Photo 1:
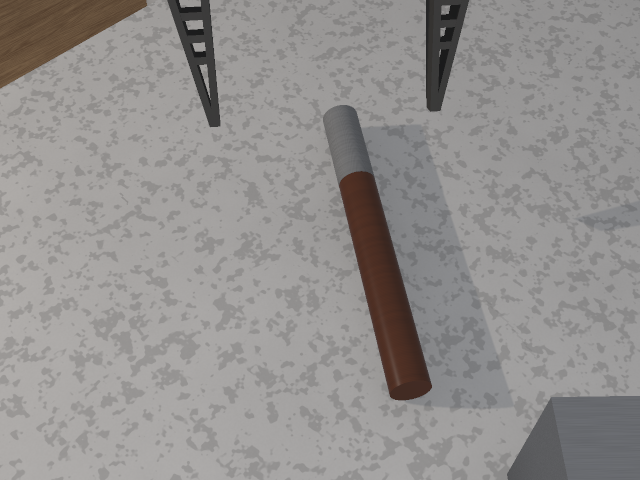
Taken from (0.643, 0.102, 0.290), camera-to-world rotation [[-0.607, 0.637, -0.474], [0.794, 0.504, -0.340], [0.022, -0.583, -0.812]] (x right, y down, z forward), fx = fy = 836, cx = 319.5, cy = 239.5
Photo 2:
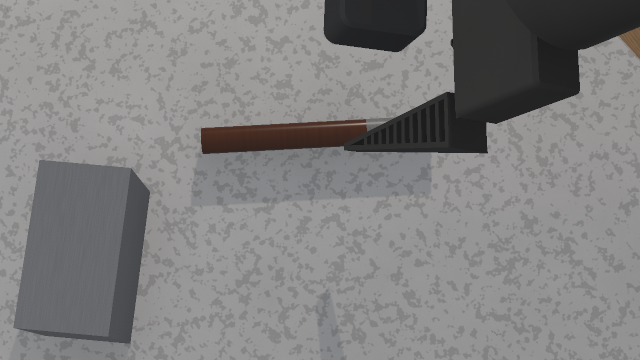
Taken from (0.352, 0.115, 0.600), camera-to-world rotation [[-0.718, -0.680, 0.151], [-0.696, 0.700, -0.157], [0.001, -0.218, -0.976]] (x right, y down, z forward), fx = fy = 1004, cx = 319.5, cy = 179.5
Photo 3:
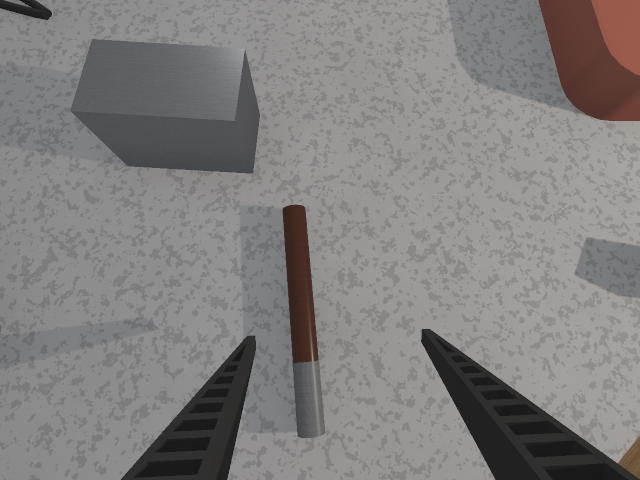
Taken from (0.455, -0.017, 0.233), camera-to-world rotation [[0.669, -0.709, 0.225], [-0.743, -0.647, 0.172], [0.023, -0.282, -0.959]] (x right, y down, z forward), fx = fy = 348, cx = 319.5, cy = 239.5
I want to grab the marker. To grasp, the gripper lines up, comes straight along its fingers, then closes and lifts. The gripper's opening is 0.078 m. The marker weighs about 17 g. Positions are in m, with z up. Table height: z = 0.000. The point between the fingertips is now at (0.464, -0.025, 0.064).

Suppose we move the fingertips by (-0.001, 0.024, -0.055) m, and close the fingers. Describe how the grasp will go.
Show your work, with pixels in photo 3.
Open fingertips: (240, 316) and (364, 312)
Their height above the table: 0.009 m
Way in: clear.
The fingers overlap it by 0.010 m from their tips.
Width at the pads: 0.015 m
Once gripped, the pads press on it about 5° from head-on.
Weight: about 17 g
Center of mass: (301, 312)
The pads can hold that.
Answer: It's held firmly, and lifts cleanly.
